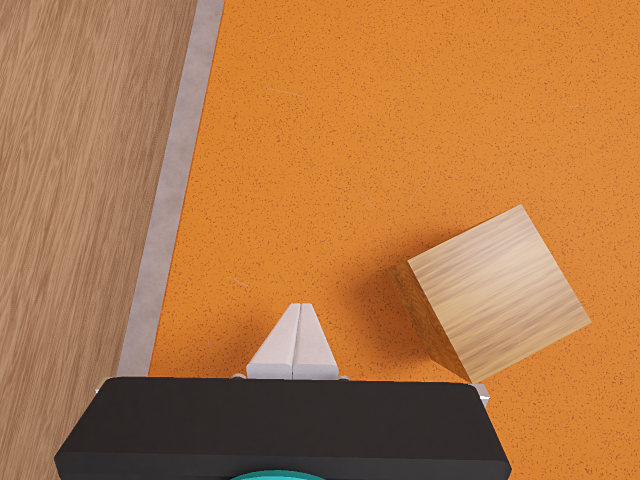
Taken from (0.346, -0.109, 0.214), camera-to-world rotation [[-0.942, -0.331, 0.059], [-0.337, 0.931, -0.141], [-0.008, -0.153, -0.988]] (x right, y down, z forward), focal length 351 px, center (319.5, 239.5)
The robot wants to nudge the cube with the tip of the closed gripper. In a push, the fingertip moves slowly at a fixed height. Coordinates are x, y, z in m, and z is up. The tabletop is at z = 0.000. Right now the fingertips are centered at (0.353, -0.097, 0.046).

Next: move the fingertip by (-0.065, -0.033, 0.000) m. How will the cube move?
It slides along with almost no turn.
